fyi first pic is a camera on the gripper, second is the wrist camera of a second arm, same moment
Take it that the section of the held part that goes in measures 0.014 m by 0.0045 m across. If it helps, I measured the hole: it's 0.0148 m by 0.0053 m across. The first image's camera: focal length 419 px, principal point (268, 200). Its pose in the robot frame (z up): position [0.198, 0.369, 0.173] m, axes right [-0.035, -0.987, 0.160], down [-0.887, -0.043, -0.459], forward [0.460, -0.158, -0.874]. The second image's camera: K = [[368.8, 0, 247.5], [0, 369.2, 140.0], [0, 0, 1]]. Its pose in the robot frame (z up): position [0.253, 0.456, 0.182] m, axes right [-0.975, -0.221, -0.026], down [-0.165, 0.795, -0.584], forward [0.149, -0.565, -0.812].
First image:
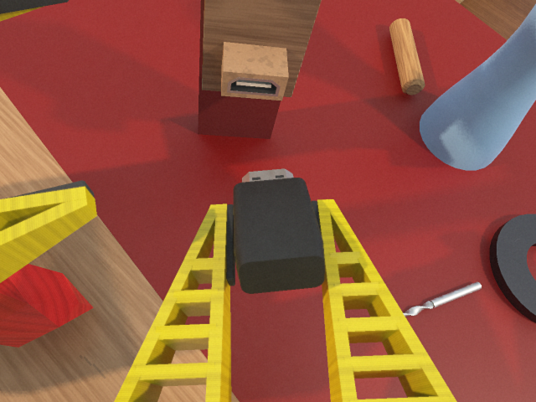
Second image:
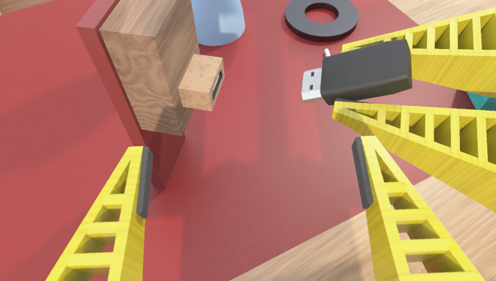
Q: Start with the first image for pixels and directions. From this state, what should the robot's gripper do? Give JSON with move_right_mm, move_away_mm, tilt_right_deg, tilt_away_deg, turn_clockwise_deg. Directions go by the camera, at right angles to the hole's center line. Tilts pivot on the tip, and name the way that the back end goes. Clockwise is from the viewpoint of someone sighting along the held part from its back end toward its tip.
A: {"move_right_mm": -3.1, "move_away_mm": 3.2, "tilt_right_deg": -3, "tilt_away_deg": 29, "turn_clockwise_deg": 11}
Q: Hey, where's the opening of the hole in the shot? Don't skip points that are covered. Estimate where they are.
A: (254, 86)
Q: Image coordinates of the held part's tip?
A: (267, 176)
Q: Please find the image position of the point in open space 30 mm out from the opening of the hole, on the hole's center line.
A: (256, 166)
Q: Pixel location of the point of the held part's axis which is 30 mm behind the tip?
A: (278, 246)
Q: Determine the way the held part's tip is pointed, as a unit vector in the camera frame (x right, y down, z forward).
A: [-0.08, -0.55, 0.83]
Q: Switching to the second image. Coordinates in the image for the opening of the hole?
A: (217, 84)
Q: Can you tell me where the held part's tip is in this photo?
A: (304, 86)
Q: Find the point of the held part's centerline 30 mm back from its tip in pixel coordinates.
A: (381, 69)
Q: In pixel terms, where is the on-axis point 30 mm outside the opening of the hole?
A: (288, 94)
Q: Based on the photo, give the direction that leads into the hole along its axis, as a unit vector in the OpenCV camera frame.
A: [-0.97, -0.16, 0.15]
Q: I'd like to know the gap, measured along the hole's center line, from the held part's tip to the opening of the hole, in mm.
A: 35.7 mm
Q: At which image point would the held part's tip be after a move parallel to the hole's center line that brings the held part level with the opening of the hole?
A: (218, 73)
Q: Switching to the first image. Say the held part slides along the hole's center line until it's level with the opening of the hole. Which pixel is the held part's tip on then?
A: (263, 79)
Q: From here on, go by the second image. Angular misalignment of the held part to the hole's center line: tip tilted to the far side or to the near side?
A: far side
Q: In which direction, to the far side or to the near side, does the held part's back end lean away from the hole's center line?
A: near side
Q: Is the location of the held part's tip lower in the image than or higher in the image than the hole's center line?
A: higher
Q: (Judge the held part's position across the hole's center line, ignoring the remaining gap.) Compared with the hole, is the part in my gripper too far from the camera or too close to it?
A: It's too close to the camera.
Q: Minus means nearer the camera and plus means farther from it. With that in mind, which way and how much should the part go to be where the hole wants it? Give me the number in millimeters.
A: +0.9 mm
